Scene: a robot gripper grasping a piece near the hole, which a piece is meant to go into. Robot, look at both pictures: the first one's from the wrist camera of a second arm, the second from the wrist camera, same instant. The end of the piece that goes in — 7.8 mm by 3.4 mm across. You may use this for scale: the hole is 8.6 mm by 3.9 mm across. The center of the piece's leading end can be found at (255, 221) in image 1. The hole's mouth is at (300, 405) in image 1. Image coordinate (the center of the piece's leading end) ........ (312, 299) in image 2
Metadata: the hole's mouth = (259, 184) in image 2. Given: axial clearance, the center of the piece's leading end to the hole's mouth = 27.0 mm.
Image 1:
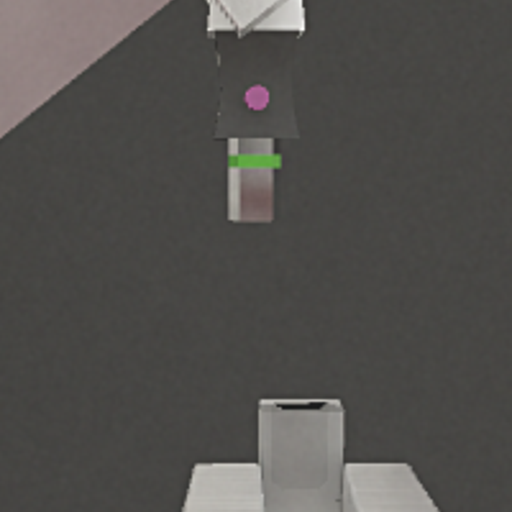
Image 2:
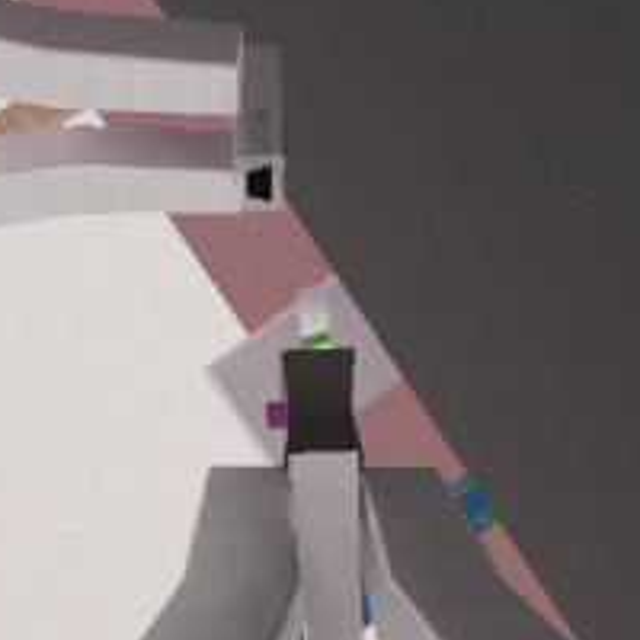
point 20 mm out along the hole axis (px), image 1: (302, 272)
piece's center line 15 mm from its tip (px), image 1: (255, 119)
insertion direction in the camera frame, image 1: [0.00, 0.99, 0.16]
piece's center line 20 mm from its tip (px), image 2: (320, 429)
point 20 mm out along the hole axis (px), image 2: (262, 289)
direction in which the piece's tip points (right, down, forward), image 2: [-0.02, -0.79, 0.61]
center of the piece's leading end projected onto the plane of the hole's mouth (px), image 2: (303, 152)
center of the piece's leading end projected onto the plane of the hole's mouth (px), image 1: (254, 395)

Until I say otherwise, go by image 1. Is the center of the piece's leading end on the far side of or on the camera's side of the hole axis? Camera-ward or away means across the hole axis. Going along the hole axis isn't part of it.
far side

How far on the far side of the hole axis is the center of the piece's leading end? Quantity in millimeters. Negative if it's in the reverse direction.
6.1

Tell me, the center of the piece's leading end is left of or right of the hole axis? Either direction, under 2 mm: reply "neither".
left

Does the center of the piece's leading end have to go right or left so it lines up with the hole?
right

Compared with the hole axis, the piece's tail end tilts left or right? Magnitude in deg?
0°
